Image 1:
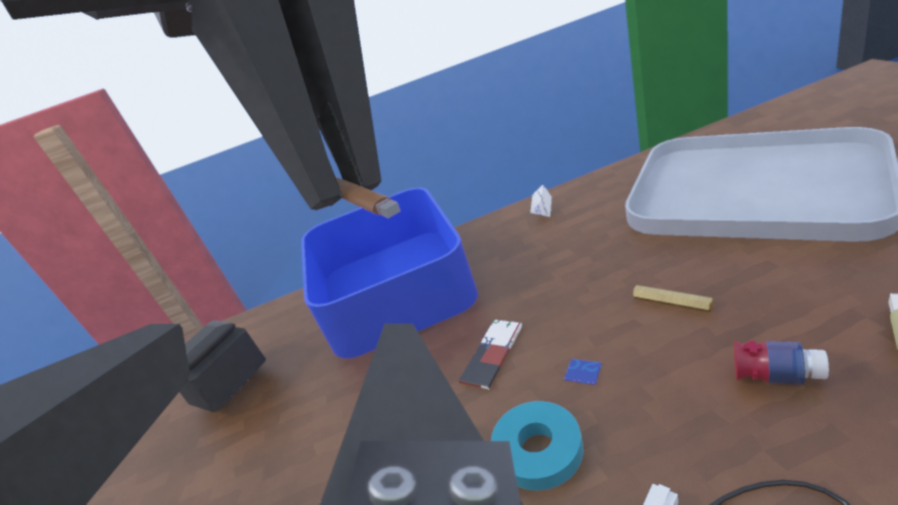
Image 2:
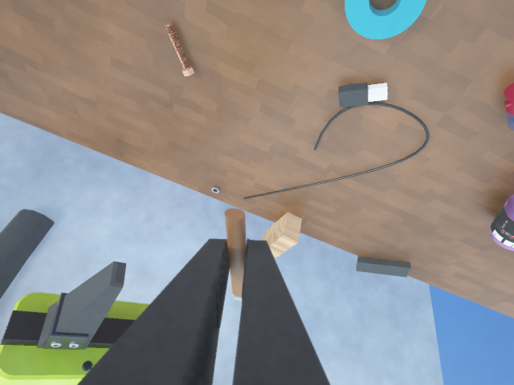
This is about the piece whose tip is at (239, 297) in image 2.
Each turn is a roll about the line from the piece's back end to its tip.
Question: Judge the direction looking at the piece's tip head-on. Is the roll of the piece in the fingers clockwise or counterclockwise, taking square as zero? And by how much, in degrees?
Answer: 10° counterclockwise
